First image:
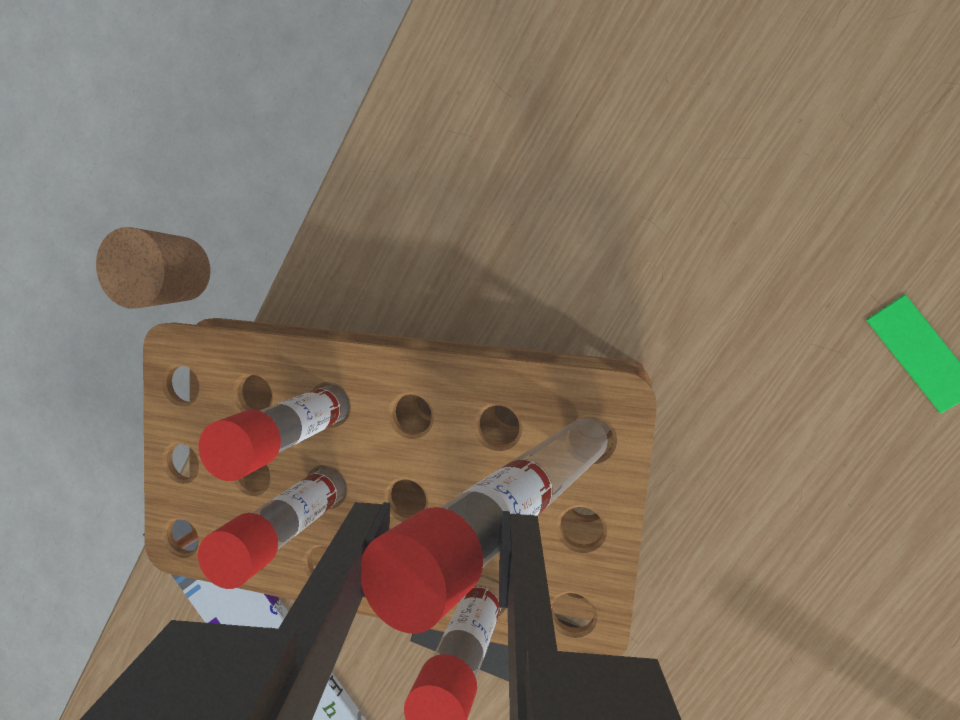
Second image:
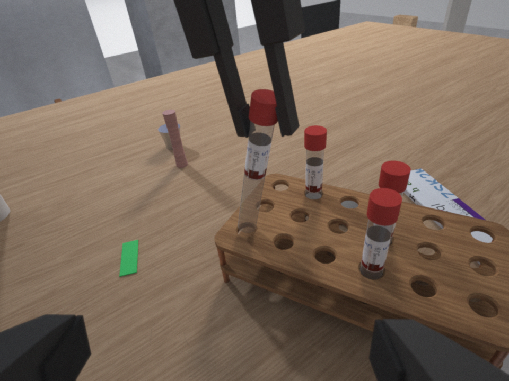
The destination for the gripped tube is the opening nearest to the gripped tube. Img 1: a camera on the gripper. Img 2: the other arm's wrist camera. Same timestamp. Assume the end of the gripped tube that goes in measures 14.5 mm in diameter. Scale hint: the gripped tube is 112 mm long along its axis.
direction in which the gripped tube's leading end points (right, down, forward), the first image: [0.44, -0.09, 0.89]
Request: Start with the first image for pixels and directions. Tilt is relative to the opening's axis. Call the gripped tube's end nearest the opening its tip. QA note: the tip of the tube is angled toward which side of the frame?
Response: Right
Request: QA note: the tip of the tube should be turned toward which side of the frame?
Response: Left
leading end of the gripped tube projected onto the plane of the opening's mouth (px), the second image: [247, 230]
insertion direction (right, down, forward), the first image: [0.23, -0.13, 0.96]
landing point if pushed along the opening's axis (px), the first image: [587, 435]
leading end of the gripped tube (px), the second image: [246, 226]
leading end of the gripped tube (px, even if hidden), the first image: [586, 439]
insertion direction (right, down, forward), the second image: [0.08, 0.80, 0.59]
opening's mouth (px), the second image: [246, 229]
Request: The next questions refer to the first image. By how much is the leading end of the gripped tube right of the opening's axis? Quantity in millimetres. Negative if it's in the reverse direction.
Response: -1.3
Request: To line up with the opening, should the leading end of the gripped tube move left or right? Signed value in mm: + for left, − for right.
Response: -1.3
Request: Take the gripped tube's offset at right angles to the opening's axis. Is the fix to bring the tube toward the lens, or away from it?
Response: Away from the lens, 1.1 mm.
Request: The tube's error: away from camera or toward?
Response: Toward the camera.
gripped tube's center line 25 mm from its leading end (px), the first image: [563, 457]
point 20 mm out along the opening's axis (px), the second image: [244, 210]
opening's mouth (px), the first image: [590, 439]
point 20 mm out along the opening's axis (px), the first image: [587, 456]
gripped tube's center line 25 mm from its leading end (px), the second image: [250, 204]
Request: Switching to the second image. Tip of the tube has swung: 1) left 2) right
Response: 1
